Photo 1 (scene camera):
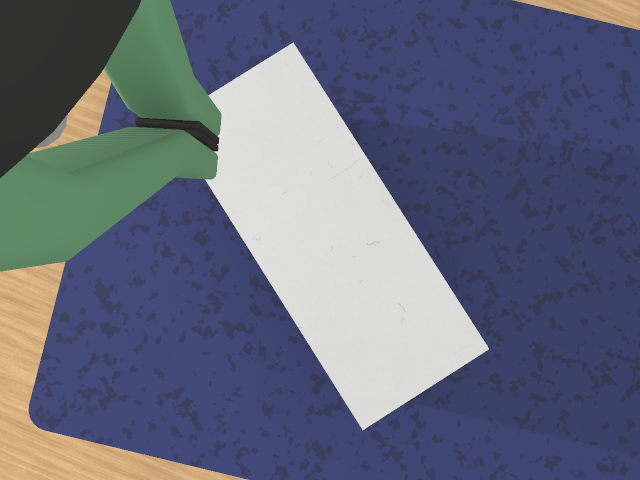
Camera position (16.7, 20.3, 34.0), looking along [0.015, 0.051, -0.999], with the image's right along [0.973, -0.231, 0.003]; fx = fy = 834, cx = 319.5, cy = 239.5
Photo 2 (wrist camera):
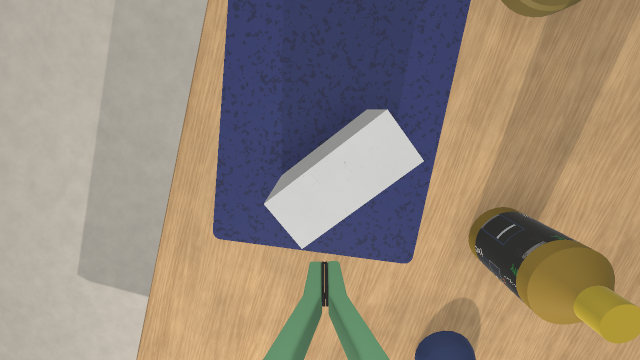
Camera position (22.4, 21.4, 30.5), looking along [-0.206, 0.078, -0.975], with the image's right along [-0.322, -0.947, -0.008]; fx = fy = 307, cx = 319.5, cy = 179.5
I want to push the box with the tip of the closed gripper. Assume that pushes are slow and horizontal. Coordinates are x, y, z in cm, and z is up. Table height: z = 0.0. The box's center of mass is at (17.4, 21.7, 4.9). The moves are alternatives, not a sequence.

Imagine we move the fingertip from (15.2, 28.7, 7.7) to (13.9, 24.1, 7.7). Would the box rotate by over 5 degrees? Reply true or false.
true

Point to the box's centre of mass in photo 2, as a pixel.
(338, 169)

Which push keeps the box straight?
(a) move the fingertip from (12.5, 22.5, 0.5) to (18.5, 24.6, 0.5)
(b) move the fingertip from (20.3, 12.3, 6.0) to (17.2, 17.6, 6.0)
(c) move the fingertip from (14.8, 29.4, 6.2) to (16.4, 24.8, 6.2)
(c)
